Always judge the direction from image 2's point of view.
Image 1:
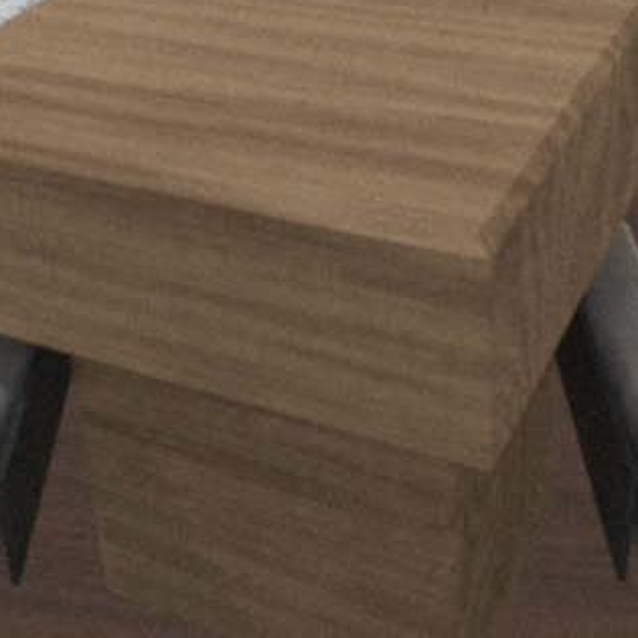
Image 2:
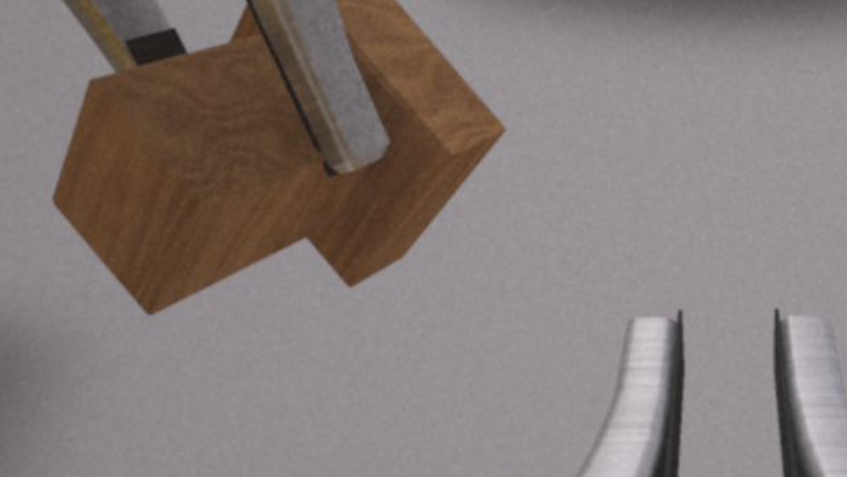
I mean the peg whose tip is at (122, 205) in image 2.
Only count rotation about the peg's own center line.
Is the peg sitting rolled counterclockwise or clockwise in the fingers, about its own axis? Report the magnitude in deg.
counterclockwise, 27°
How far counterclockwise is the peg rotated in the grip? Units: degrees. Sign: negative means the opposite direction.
27
